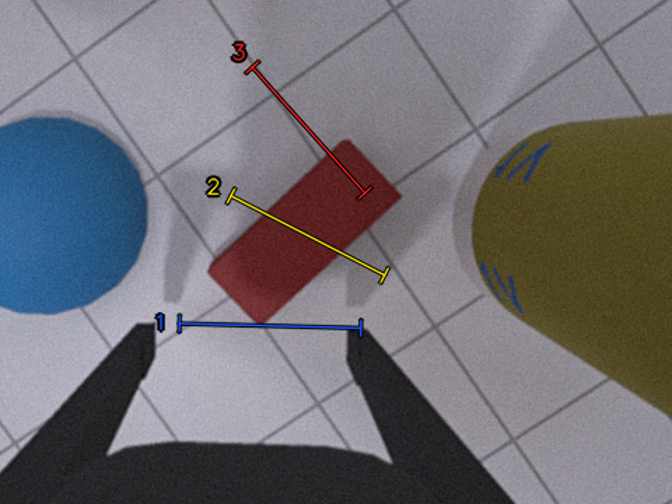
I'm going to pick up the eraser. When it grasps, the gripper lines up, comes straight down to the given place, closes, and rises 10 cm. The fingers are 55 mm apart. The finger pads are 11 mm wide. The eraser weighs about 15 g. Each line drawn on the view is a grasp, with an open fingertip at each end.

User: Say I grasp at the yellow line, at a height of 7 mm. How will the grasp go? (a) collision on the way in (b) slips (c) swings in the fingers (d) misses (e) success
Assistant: e
